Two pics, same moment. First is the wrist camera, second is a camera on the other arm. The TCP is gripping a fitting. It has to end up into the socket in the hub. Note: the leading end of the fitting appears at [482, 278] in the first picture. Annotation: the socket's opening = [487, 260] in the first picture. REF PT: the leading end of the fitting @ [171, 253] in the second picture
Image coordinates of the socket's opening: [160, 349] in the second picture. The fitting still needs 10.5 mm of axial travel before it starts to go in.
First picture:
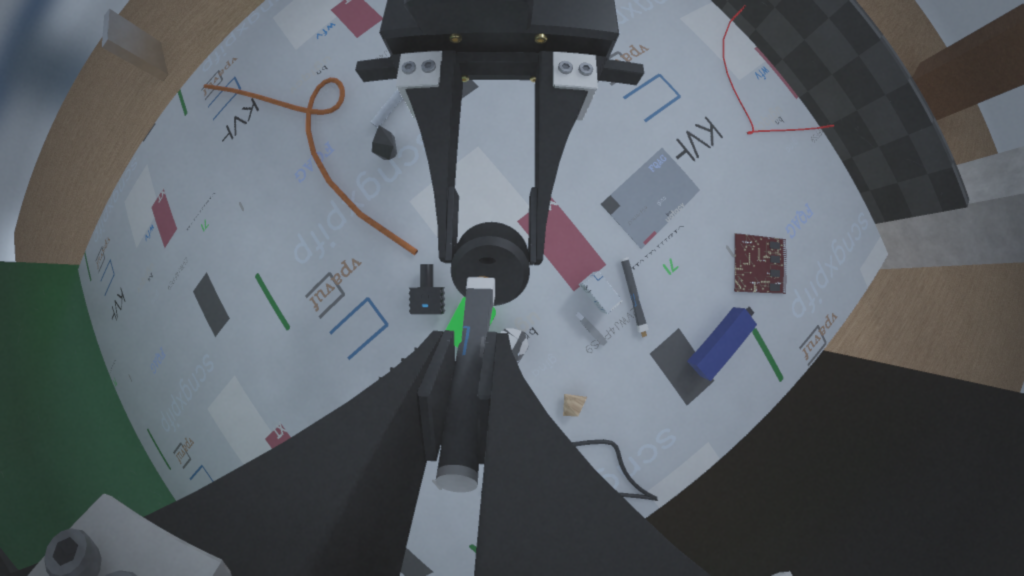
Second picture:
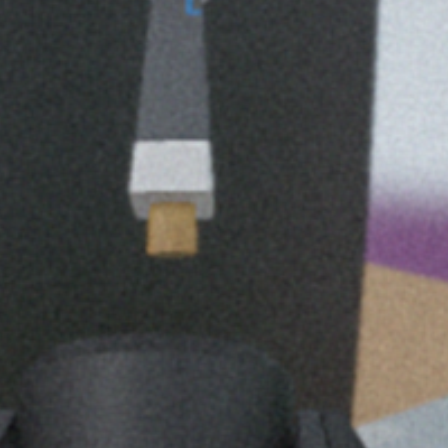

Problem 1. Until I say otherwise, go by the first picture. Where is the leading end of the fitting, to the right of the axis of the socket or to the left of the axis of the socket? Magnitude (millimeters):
Left, 0.7 mm
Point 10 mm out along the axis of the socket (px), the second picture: [162, 254]
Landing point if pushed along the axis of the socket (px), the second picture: [170, 352]
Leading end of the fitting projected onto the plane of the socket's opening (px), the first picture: [484, 263]
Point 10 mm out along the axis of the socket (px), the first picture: [485, 274]
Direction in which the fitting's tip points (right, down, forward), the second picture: [0.00, 0.97, -0.25]
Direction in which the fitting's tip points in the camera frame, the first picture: [0.00, -0.52, 0.85]
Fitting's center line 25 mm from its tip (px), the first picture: [475, 326]
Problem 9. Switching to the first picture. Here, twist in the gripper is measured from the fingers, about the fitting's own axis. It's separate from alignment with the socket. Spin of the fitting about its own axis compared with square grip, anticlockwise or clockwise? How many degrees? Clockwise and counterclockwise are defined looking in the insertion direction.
0 degrees
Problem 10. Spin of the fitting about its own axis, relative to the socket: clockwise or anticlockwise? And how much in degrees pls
0 degrees
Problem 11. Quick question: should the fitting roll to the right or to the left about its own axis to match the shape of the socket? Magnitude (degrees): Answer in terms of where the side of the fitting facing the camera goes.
0 degrees
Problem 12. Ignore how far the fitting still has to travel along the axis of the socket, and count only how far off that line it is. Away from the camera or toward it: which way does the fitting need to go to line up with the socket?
toward
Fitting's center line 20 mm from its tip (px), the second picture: [175, 89]
